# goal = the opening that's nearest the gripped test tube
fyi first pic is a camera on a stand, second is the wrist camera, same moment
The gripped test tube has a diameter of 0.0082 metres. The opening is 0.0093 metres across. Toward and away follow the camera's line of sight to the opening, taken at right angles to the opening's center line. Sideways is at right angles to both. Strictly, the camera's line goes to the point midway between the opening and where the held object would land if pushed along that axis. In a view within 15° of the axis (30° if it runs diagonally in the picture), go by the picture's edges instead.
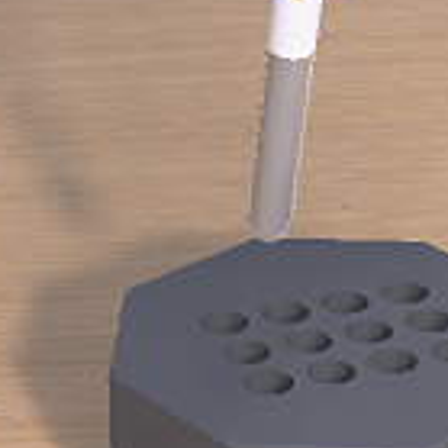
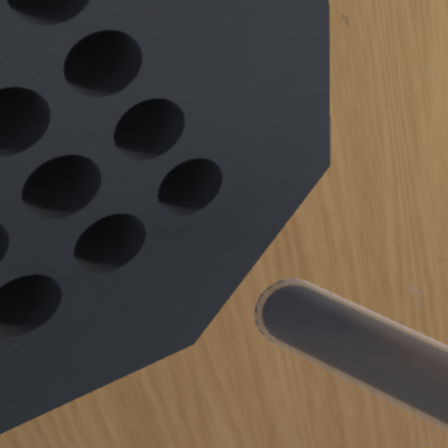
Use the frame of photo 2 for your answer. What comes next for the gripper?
Swing the gripped test tube's back end 12.6 degrees down in the image, pivoting on its tip. Shift the gripped test tube 3.9 mm up in the image and 1.6 mm farther from the camera. Then push it straight in.
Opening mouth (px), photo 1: [268, 382]
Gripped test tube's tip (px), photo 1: [267, 237]
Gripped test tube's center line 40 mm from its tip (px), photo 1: [290, 52]
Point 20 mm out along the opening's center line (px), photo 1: [269, 286]
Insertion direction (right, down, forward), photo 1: [0.02, 0.86, 0.51]
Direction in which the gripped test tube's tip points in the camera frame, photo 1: [-0.06, 0.74, 0.67]
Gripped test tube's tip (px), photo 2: [267, 300]
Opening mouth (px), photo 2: [190, 187]
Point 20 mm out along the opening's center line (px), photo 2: [265, 254]
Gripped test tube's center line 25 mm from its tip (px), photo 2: [418, 373]
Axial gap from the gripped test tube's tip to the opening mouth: 27.7 mm
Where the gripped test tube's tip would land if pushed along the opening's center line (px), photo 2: [161, 200]
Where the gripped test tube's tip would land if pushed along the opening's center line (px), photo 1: [266, 371]

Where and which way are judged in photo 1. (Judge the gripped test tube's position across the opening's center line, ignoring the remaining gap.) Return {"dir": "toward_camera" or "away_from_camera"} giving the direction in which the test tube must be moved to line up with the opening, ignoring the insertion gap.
{"dir": "toward_camera"}

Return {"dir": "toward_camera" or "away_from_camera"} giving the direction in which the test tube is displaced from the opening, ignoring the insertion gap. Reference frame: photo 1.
{"dir": "away_from_camera"}
